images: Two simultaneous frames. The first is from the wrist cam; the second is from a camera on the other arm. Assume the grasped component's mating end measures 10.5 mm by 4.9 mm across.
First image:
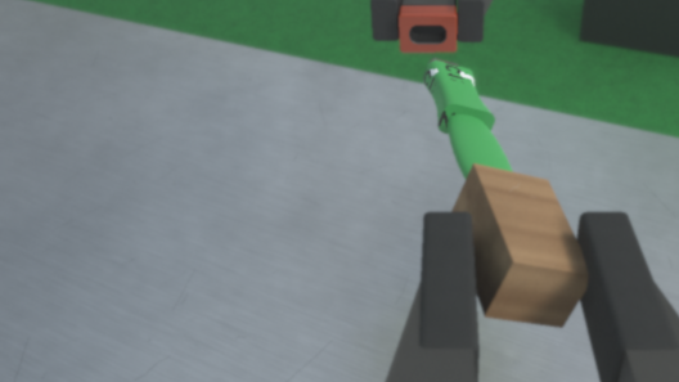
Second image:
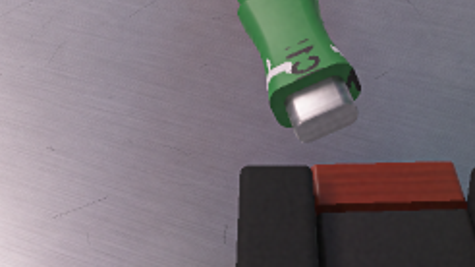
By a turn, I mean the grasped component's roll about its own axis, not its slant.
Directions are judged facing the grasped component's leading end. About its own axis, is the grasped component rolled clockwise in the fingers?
No
